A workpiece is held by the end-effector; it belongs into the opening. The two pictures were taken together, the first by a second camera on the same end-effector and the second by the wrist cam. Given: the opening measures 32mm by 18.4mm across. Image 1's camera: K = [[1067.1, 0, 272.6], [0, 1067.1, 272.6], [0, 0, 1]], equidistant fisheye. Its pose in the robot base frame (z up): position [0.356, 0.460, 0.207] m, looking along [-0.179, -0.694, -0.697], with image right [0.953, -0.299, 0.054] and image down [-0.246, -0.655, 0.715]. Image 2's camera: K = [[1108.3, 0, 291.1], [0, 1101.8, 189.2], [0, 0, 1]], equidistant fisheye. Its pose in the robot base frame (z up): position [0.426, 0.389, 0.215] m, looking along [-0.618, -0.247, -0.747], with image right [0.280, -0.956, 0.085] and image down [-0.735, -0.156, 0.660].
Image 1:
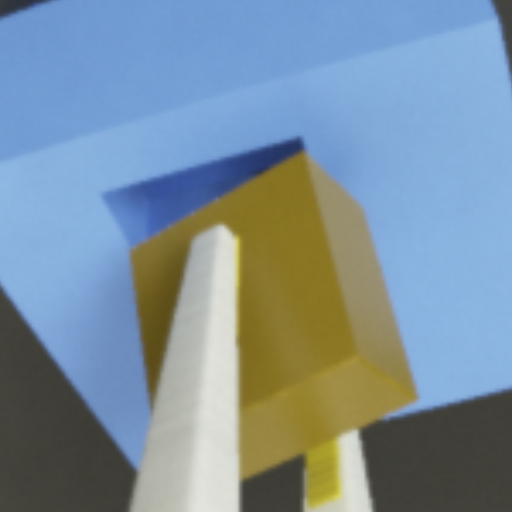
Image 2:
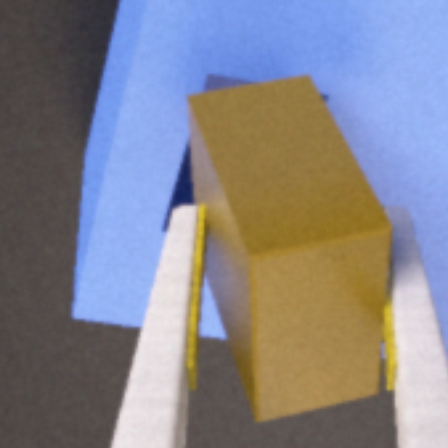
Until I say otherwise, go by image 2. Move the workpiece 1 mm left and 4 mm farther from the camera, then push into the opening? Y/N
No. Swing the workpiece's back end 11.8° left, pivoting on its leading end. Roll it 16.3° clockwise, as seen from its back end. Then make that move, and guide it straight in.

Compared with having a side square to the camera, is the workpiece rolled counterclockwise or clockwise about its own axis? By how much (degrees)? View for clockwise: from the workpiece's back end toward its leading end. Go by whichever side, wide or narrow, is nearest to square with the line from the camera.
Clockwise, 16.1°

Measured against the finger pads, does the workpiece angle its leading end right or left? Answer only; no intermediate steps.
Left
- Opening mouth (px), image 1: (218, 208)
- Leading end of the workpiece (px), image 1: (246, 225)
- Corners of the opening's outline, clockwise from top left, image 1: (99, 193), (301, 136), (334, 222), (145, 272)
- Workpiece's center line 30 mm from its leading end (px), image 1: (283, 399)
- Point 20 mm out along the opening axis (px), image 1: (221, 303)
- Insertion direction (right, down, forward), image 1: [-0.05, -0.71, 0.70]
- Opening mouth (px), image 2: (241, 166)
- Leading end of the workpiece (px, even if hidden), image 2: (250, 168)
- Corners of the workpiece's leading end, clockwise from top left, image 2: (189, 95), (304, 75), (303, 232), (201, 253)
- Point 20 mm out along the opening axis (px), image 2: (248, 257)
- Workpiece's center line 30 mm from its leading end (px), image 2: (311, 310)
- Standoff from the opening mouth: 6 mm
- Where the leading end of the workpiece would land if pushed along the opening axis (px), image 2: (248, 145)
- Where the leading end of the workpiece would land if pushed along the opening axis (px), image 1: (244, 200)
